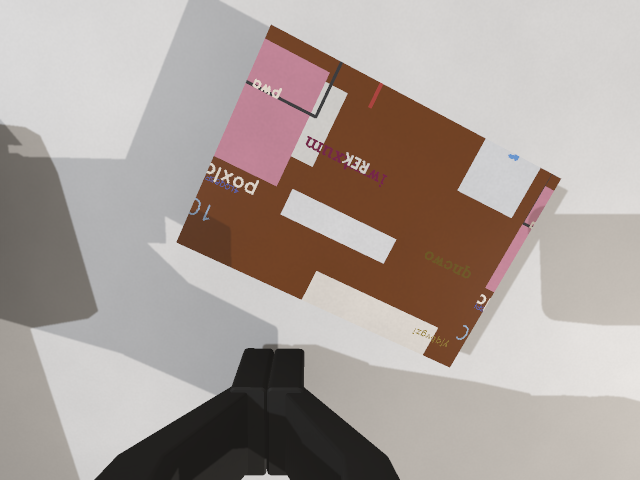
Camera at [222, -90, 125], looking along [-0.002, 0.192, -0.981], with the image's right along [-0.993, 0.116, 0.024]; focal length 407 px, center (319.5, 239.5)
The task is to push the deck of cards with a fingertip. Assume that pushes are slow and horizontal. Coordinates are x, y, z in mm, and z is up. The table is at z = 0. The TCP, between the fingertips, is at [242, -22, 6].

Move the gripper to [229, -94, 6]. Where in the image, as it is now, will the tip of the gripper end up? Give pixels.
[283, 148]

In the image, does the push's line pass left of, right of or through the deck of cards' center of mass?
Left of it

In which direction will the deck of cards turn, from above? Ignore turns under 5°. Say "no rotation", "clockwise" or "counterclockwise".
clockwise

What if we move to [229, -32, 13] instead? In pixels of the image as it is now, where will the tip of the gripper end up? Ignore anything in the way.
[309, 361]
